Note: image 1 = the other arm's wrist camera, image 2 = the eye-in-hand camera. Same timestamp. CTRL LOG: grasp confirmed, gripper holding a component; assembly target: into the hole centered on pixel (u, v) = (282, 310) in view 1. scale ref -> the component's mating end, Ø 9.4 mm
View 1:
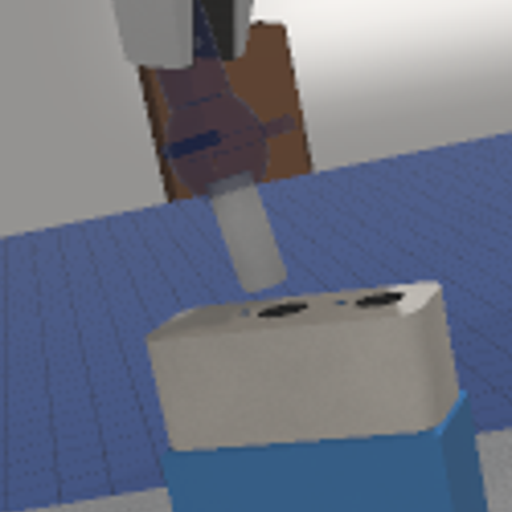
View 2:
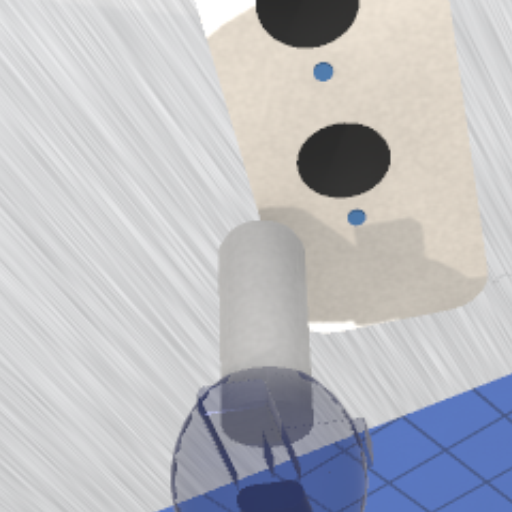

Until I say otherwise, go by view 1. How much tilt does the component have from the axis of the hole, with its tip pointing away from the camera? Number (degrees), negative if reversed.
-7
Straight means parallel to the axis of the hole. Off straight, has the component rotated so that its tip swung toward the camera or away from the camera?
Toward the camera
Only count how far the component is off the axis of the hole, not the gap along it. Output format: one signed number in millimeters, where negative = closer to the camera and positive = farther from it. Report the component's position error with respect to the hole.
12.3
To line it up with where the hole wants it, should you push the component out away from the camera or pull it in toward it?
Pull in
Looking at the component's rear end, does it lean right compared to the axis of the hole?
No
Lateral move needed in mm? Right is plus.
2.2 mm
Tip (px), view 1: x=266, y=286
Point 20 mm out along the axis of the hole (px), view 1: x=262, y=209
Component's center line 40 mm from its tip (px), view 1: x=198, y=93
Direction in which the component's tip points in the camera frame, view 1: [0.31, 0.93, 0.18]
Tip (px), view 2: x=261, y=243
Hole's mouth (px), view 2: x=343, y=161
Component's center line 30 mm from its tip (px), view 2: x=269, y=486
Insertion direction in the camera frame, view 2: [-0.09, -0.76, 0.64]
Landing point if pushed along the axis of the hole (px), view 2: x=260, y=227
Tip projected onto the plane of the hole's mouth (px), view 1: x=268, y=298
